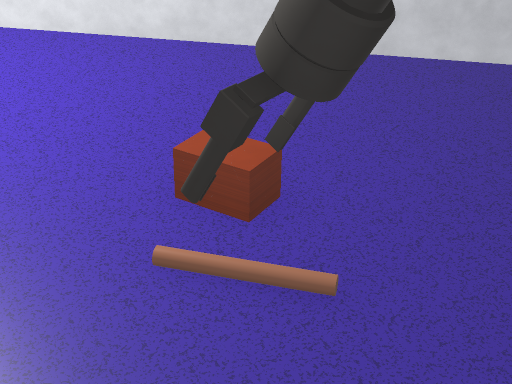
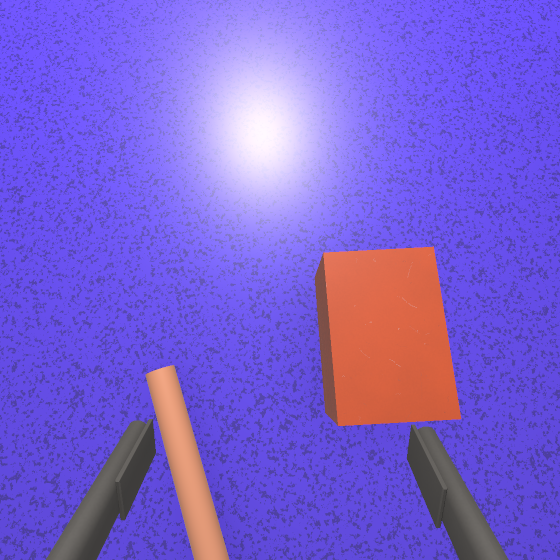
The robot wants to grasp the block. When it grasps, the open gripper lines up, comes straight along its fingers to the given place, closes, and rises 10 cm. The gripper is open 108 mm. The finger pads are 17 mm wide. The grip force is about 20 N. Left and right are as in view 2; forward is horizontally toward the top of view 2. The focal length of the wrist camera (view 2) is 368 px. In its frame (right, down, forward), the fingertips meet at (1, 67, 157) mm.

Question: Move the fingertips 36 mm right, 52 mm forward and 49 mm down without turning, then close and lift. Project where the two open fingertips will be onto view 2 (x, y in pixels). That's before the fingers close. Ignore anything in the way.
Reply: (251, 326) and (435, 329)

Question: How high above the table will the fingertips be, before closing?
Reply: 20 mm

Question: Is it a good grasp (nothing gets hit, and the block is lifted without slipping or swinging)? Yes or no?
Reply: Yes

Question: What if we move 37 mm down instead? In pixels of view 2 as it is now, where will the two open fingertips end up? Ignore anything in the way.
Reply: (178, 423) and (385, 427)

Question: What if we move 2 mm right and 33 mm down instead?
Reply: (181, 424) and (392, 428)

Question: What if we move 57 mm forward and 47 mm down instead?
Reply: (189, 317) and (373, 320)

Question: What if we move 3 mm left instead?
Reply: (147, 435) and (400, 441)

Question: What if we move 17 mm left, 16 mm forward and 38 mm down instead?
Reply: (149, 391) and (350, 395)

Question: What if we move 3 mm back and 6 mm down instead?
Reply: (159, 440) and (404, 445)

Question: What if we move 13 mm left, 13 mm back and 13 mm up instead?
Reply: (108, 478) and (389, 485)

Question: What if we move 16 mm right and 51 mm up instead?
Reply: (151, 466) and (524, 475)
